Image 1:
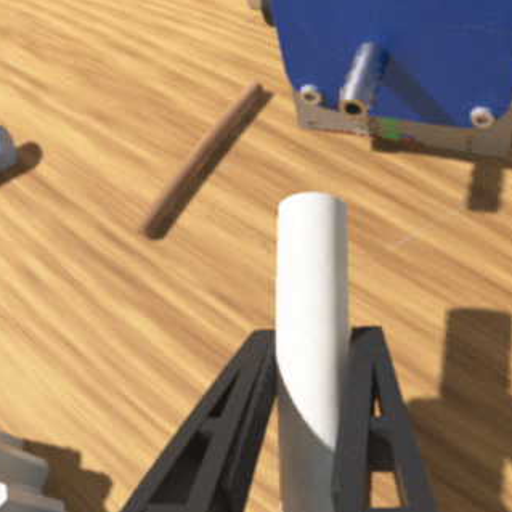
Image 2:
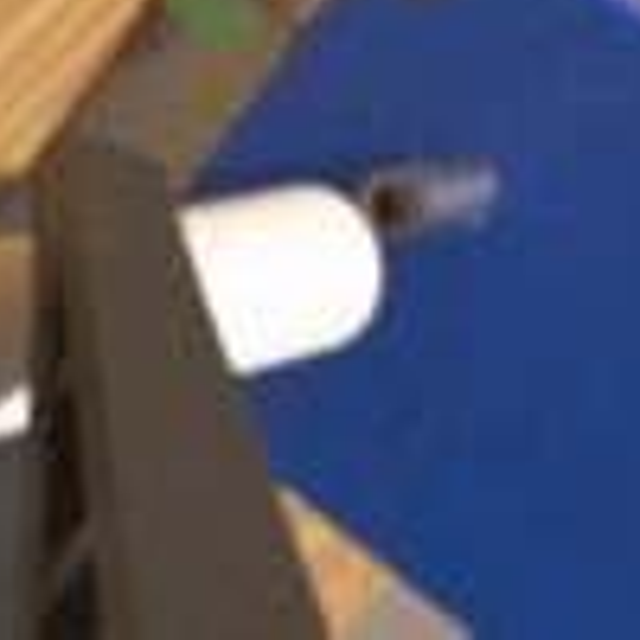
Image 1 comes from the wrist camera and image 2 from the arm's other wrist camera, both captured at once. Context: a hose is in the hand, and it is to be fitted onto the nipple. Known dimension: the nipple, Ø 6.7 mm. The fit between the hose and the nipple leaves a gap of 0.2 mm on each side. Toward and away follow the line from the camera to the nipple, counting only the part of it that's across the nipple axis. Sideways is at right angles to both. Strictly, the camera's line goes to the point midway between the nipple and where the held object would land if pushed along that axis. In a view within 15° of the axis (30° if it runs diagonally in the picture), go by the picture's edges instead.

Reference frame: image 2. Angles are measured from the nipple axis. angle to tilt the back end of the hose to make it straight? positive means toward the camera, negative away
+17.1°
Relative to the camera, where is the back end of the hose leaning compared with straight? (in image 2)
Away from the camera
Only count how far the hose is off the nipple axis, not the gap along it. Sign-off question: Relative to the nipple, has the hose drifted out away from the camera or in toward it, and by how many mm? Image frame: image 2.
In toward the camera, 2 mm
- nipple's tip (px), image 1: (353, 109)
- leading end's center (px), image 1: (313, 206)
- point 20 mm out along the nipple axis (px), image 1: (323, 195)
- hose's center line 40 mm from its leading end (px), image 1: (316, 475)
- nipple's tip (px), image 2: (392, 204)
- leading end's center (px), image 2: (309, 266)
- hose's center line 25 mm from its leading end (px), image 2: (29, 330)
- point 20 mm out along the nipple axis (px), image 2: (295, 227)
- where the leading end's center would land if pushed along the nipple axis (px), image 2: (427, 233)
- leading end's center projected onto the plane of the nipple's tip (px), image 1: (352, 96)
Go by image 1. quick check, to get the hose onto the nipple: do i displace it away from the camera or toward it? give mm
away from the camera, 3 mm
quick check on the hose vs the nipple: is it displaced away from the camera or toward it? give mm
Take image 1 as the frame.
toward the camera, 3 mm
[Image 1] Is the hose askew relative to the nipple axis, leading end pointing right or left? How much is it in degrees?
left, 15.9 degrees
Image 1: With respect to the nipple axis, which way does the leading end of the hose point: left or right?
left
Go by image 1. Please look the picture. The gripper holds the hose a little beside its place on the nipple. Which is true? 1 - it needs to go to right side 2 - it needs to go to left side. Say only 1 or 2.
1
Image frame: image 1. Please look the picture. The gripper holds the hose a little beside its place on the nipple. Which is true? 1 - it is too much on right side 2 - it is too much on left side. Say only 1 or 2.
2
